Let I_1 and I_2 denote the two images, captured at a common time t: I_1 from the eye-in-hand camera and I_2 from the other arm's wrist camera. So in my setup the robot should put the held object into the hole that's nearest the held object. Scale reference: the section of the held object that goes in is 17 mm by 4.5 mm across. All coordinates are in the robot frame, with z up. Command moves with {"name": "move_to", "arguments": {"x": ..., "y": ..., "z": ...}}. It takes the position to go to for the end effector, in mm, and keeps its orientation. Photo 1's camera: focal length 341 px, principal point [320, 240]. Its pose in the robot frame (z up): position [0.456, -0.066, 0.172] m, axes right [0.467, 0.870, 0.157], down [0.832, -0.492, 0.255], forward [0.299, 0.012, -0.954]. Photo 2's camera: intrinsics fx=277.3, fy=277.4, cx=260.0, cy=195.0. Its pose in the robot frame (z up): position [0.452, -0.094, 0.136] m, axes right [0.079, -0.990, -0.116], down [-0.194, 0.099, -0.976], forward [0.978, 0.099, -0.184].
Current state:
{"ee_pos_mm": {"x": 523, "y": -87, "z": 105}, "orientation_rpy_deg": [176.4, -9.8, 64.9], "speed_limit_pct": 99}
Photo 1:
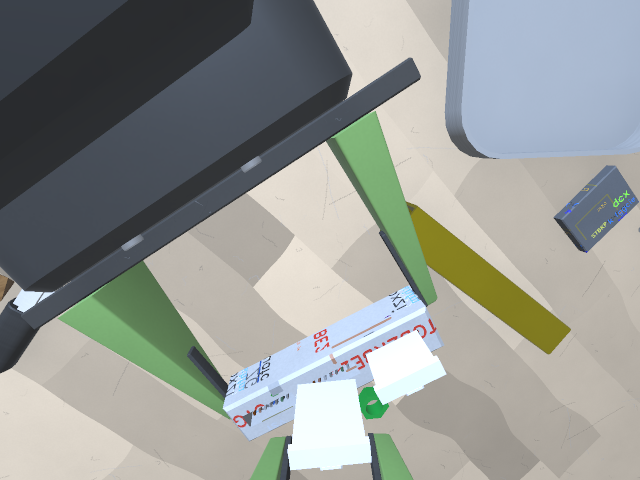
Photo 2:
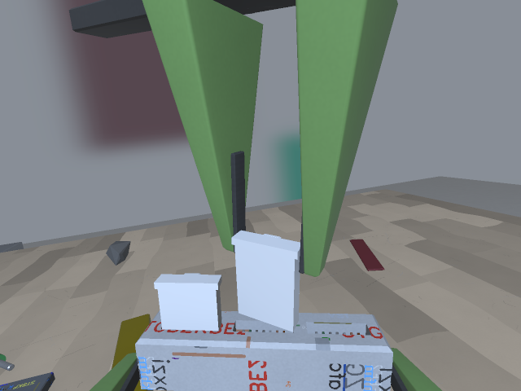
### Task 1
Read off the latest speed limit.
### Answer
99%
